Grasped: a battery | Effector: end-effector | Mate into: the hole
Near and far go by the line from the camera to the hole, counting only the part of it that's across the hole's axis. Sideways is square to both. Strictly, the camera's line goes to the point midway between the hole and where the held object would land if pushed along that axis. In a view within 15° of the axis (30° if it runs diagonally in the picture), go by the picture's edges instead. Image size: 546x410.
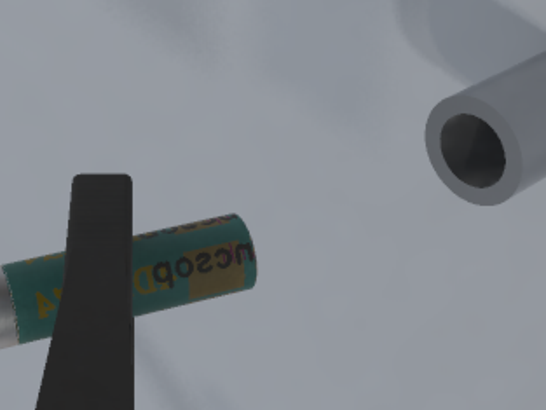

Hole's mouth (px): (471, 151)
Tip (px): (244, 250)
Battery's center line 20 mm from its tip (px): (103, 283)
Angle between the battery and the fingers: 73°
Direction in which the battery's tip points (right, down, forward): [0.95, -0.18, 0.24]
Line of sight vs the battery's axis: 73°
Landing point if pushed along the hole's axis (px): (442, 148)
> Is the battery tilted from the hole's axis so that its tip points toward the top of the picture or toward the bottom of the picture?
Down
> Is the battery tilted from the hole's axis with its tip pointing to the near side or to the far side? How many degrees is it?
Near side, 18°
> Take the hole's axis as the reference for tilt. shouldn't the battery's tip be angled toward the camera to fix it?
no
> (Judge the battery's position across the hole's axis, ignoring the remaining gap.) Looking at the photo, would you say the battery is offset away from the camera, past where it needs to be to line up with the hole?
Yes
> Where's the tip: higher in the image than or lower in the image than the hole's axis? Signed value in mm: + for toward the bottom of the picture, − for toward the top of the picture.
-2
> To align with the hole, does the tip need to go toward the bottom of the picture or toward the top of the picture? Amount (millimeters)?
Down, 2 mm
